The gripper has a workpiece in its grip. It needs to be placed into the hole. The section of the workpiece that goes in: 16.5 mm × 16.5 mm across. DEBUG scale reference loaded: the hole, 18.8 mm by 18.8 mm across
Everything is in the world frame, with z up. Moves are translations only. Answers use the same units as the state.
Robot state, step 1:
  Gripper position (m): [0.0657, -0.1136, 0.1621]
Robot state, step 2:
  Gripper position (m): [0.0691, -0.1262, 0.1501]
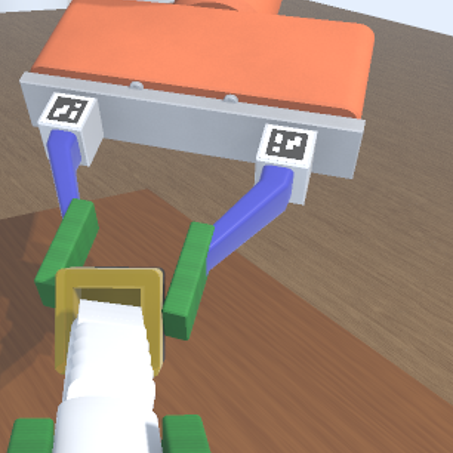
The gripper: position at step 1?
[0.0657, -0.1136, 0.1621]

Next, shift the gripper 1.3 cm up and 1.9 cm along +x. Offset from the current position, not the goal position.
[0.0190, 0.0000, 0.0130]
